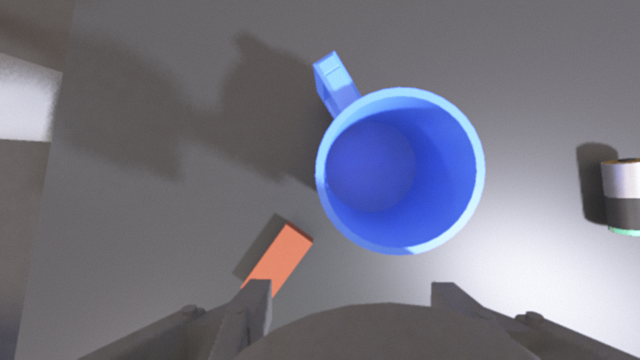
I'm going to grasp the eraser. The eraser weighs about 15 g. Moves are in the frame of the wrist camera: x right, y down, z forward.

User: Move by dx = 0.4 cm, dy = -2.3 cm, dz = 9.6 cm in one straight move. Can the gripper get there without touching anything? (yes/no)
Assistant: no

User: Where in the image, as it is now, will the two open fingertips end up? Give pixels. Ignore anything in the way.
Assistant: (298, 215) and (385, 216)

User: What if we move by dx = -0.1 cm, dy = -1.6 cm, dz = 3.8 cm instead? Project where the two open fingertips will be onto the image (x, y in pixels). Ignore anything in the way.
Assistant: (281, 242) and (401, 244)

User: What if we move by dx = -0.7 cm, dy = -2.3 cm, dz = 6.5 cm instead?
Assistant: (277, 222) and (379, 223)

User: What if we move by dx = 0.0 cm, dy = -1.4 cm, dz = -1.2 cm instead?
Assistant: (266, 276) and (443, 279)

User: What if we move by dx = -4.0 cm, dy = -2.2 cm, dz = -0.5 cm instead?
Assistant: (169, 251) and (333, 254)
